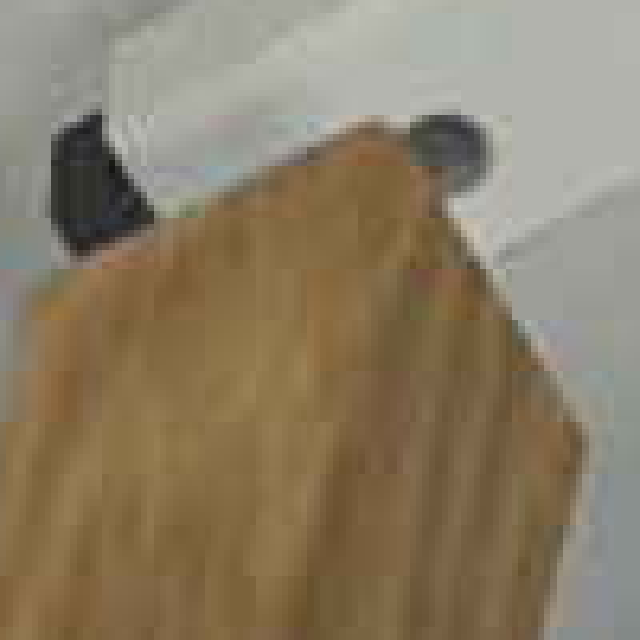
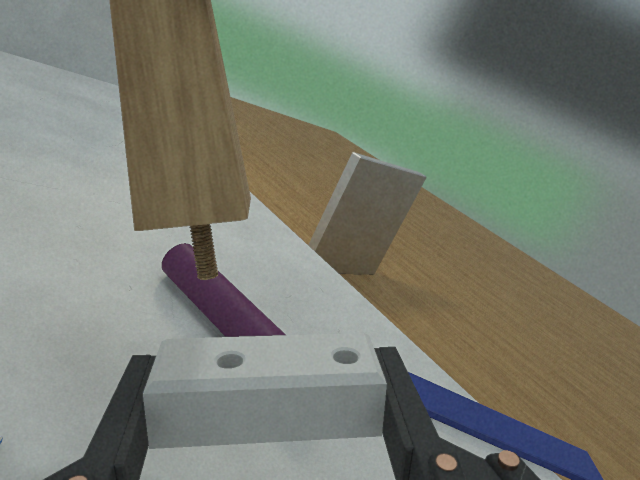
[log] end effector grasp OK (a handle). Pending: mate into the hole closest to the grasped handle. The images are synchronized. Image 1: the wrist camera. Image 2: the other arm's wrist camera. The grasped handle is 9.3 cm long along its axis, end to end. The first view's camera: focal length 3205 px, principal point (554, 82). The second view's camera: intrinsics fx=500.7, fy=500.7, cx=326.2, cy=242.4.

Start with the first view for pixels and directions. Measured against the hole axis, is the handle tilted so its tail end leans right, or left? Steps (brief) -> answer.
Tip at (334, 249)
30 mm back along its center line: (287, 462)
If it were straight, that would be at (347, 465)
The difference has a component of 59.6 px left
At about 16.21 px/mm, that's 59.6 / 16.21 = 3.7 mm
Its tail end leans asin(3.7 / 30) = 7° that way, so its tip points right
Answer: left
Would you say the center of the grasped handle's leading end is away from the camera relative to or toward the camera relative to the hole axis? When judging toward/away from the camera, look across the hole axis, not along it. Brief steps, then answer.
The first view: tip at (334, 249), hole at (443, 162)
The second view: tip at (208, 276), hole at (229, 359)
Let g be the gap along the axis, d the offset away from the first view's camera, and s the offset to the right in the first view
s ≈ -8.6 mm
In the first view it looks 5.0 mm out along the axis: 0.43 g + 0.9 d + 0.04 s = 5.0
In the second view it looks 23.5 mm out along the axis: 0.83 g - 0.48 d - 0.28 s = 23.5
Solving: g = 22.6 mm, d = -4.9 mm
Answer: toward
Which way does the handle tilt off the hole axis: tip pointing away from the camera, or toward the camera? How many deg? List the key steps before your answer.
Tip at (334, 249)
30 mm back along its center line: (287, 462)
If it were straight, that would be at (347, 465)
The difference has a component of 7.6 px toward the camera
At about 14.04 px/mm, that's 7.6 / 14.04 = 0.5 mm
Its tail end leans asin(0.5 / 30) = 1° that way, so its tip points away from the camera
Answer: away, 1°
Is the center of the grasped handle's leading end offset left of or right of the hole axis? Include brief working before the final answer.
Tip at (334, 249), hole at (443, 162)
Gap along the axis ≈ 22.7 mm
Pushed straight in, it lands at (326, 117)
Its miss has a component of 111.7 px left
Scale that way ≈ 12.96 px/mm
Offset = 111.7 / 12.96 = 8.6 mm
Answer: left
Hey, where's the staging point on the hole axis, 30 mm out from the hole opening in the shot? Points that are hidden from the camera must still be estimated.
(468, 345)
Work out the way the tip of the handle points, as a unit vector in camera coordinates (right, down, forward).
[0.03, -0.39, 0.92]
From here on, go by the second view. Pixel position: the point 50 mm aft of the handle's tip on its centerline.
(179, 93)
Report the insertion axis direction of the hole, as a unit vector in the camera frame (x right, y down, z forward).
[-0.03, 0.93, 0.36]
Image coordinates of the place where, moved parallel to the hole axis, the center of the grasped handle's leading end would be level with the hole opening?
(211, 344)
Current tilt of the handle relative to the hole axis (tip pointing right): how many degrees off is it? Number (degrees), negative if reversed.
6
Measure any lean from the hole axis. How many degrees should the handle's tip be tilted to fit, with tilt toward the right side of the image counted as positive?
-6°
